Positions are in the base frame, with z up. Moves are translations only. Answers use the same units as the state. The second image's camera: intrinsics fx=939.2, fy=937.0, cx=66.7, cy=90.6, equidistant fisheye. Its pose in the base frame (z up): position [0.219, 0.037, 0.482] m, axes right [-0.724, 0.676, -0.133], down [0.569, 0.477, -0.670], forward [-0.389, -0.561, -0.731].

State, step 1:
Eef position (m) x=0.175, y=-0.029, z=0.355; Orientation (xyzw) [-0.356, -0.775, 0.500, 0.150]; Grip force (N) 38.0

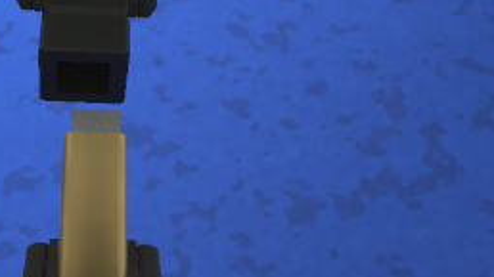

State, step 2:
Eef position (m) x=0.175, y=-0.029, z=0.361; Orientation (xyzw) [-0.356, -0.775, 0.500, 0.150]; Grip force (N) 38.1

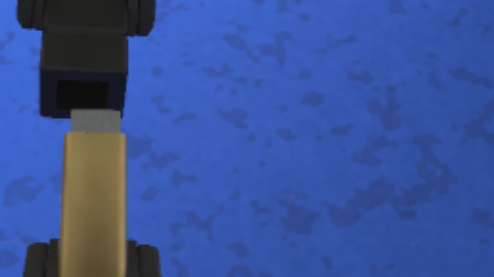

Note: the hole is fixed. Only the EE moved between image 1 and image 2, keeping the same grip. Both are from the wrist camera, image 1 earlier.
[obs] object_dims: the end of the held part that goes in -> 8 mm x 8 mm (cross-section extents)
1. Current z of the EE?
0.361 m

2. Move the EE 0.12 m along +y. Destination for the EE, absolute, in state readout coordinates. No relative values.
x=0.175, y=0.091, z=0.361
